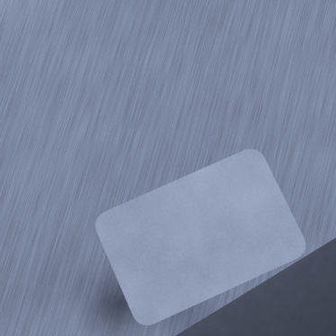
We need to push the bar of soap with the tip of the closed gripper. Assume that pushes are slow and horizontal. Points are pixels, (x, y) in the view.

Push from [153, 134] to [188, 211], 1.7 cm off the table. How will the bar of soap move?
It slides along with almost no turn.
